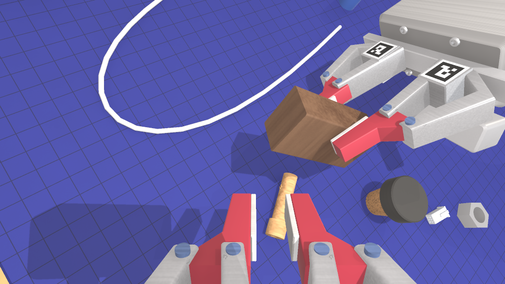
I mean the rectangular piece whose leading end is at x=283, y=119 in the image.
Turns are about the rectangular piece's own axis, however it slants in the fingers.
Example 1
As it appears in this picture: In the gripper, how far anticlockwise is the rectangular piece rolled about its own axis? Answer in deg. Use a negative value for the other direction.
-21.4
